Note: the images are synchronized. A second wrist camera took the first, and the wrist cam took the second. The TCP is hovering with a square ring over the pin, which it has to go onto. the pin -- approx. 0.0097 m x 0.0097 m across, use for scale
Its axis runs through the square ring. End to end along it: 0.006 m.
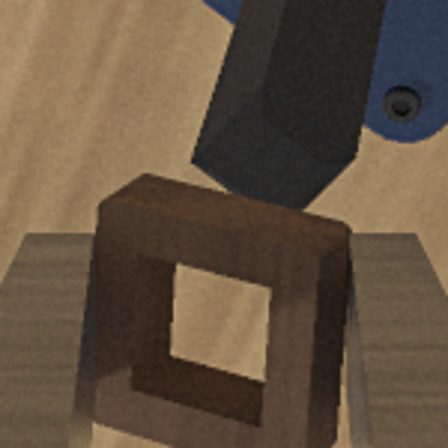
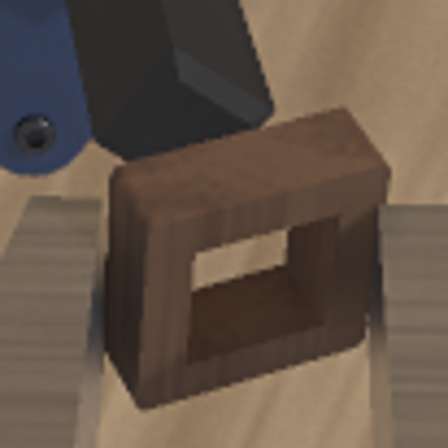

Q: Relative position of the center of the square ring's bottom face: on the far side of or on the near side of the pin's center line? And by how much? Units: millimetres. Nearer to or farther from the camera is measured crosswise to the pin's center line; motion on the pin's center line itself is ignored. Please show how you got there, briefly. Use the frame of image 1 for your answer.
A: Image 1: leading end at [237, 306], pin at [269, 169]
Image 2: leading end at [221, 228], pin at [188, 136]
Let g be the gap along the axis, d the offset away from image 1's camera, and s the offset to the right in image 1
s ≈ 0.2 mm
In image 1 it looks 10.2 mm out along the axis: 0.55 g + 0.83 d = 10.2
In image 2 it looks 6.5 mm out along the axis: 0.52 g - 0.77 d - 0.36 s = 6.5
Solving: g = 15.6 mm, d = 2.0 mm
So: 2.0 mm to the far side

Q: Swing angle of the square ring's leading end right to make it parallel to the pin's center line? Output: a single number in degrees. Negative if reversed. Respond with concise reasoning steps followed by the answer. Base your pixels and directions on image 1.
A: Leading end at [237, 306]
10 mm back along its center line: [174, 360]
If it were straight, that would be at [215, 394]
The difference has a component of 47.4 px left
At about 14.51 px/mm, that's 47.4 / 14.51 = 3.3 mm
Its rear end leans asin(3.3 / 10) = 19° that way, so its leading end points right
So: -19

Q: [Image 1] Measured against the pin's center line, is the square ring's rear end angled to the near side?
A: Yes

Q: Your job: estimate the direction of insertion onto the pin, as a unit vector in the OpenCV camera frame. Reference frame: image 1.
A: [0.16, -0.36, 0.92]

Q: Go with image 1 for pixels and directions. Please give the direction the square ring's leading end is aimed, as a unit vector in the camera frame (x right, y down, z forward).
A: [0.44, -0.14, 0.89]

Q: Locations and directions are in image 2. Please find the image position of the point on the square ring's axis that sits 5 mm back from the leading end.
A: [253, 277]

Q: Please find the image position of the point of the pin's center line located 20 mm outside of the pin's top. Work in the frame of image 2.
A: [228, 287]

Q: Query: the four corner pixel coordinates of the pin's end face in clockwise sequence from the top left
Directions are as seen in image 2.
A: [179, 80], [251, 125], [196, 191], [124, 148]

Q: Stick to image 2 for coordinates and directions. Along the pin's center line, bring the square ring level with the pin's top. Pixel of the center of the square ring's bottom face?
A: [190, 114]

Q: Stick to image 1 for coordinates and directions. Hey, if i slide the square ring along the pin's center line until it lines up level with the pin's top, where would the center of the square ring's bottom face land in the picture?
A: [267, 189]
